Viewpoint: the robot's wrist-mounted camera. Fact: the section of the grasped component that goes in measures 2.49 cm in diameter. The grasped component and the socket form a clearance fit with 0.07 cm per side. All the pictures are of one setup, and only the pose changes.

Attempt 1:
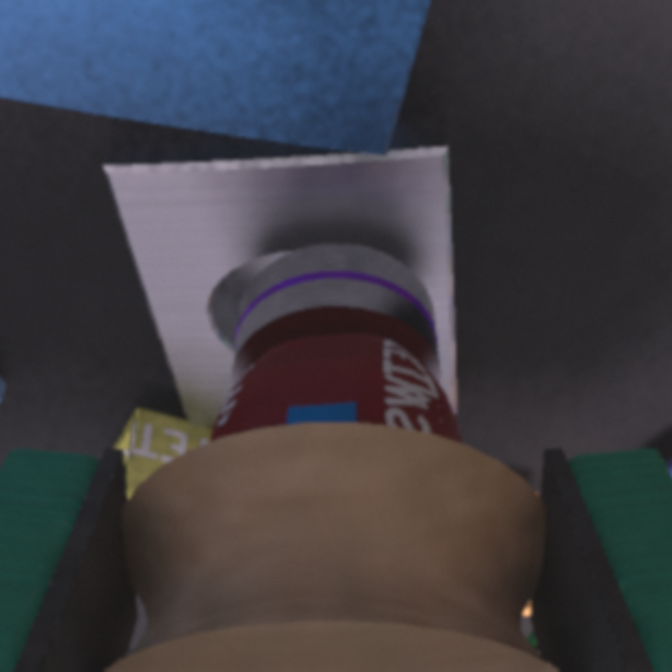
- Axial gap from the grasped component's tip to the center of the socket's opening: 3.9 mm

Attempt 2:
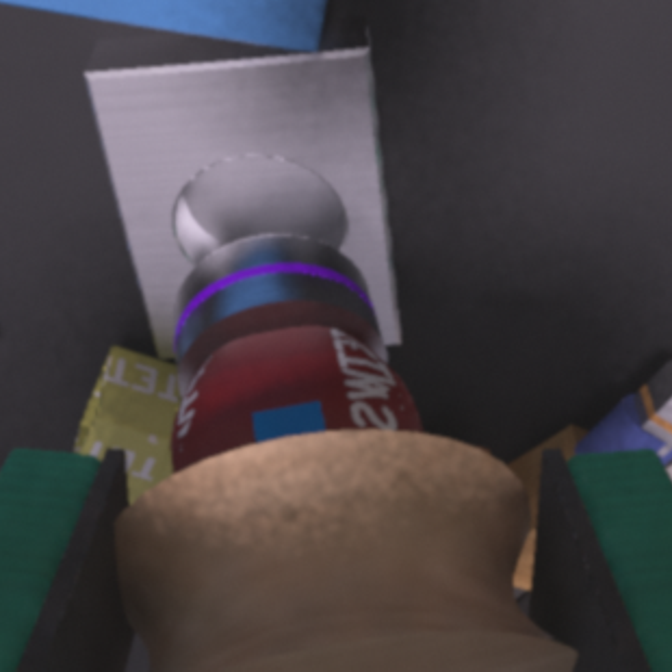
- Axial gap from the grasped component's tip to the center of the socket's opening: 28.3 mm

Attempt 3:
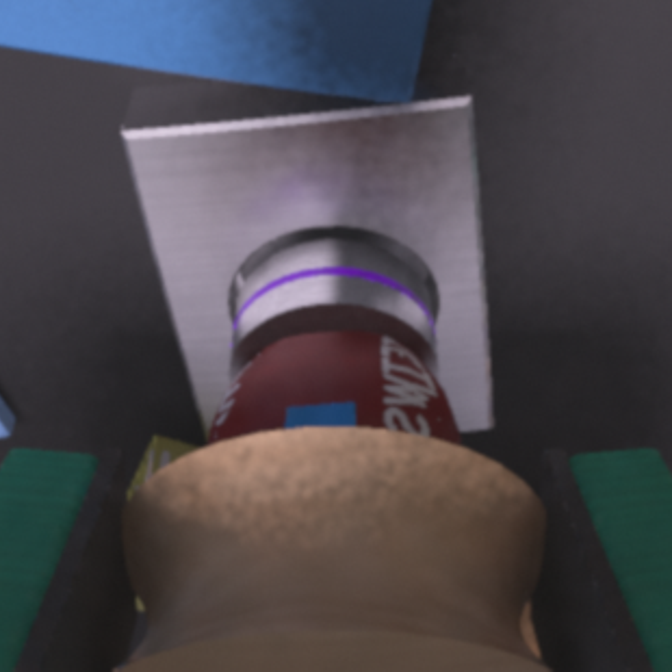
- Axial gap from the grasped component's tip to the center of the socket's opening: 0.5 mm

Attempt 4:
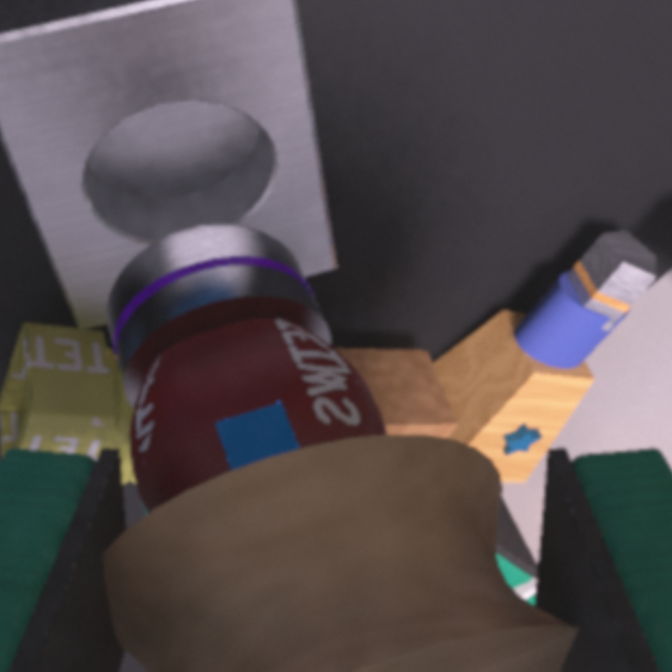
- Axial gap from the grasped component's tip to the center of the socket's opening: 19.3 mm

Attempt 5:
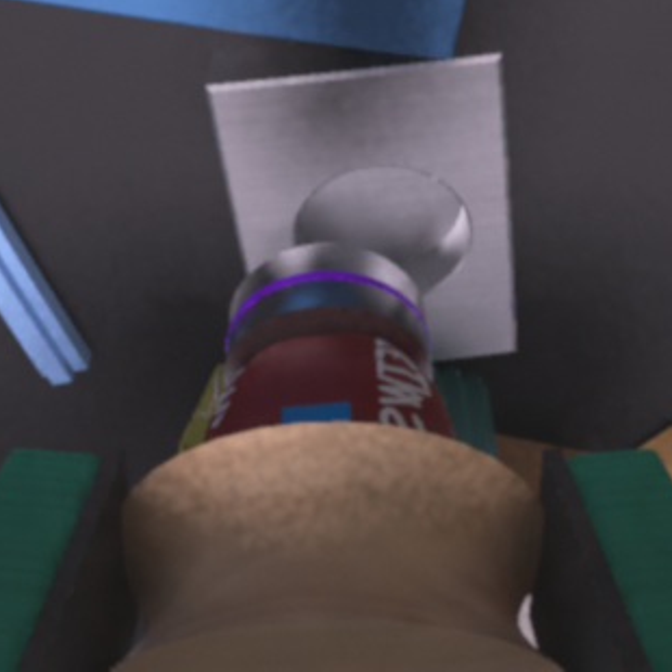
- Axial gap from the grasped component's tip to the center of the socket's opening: 24.1 mm

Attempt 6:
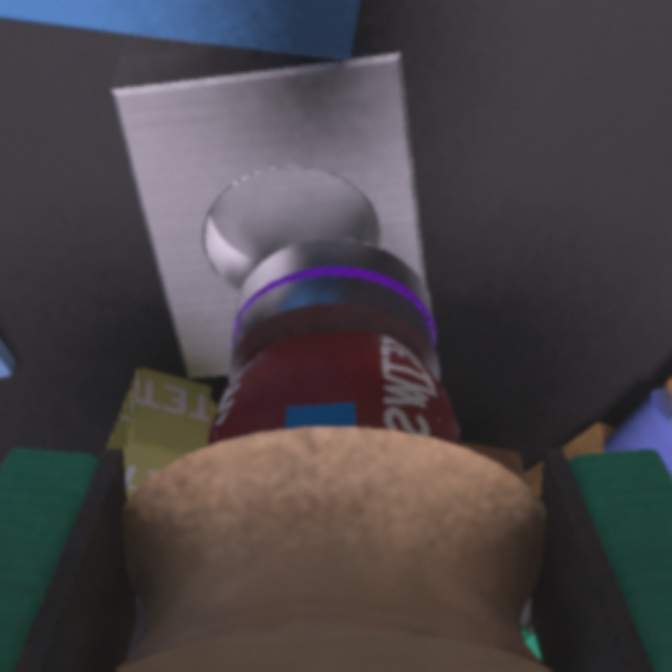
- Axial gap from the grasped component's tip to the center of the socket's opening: 26.0 mm
